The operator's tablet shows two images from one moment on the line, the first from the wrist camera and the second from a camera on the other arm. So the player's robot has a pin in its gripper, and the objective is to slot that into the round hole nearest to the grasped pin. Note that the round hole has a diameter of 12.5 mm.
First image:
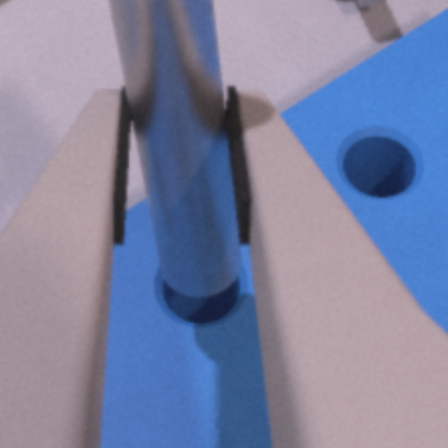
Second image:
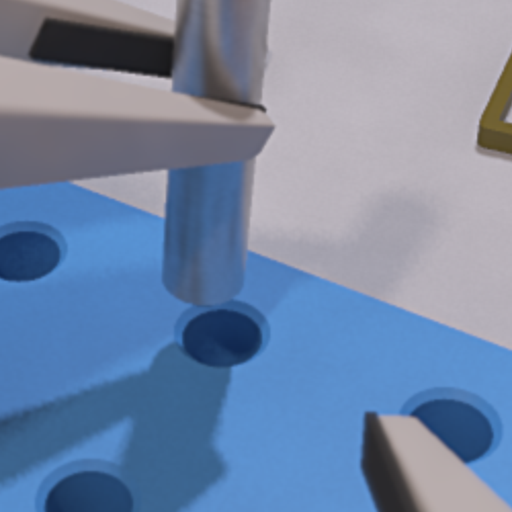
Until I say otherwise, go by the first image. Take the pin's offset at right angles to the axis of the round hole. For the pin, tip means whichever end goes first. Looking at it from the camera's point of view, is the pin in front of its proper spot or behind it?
front
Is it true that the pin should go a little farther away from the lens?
Yes
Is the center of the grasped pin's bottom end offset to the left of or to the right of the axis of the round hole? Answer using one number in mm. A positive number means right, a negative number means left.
0.4
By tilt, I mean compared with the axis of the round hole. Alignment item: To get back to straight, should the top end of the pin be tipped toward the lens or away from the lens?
The top end should be tipped 6° toward the lens.
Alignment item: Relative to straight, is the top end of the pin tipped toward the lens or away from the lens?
The top end is tipped 6° away from the lens.
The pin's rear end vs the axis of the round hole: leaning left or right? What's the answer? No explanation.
left
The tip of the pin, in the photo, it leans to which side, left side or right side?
right
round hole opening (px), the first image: [200, 283]
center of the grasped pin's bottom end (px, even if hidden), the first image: [201, 265]
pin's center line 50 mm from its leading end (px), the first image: [165, 27]
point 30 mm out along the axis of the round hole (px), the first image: [190, 180]
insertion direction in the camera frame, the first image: [0.05, 0.69, 0.72]
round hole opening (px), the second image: [222, 332]
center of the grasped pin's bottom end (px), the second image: [202, 284]
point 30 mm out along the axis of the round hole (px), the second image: [221, 184]
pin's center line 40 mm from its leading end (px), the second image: [219, 53]
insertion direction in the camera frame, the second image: [0.05, 0.75, 0.66]
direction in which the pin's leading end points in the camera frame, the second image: [-0.02, 0.79, 0.61]
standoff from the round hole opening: 12.3 mm
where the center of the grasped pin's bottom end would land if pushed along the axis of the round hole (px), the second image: [203, 342]
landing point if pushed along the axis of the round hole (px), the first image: [205, 303]
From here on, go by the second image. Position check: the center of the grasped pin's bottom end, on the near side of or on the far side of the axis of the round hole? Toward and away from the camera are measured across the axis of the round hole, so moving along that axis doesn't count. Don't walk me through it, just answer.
near side
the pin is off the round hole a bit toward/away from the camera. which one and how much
toward, 2.1 mm
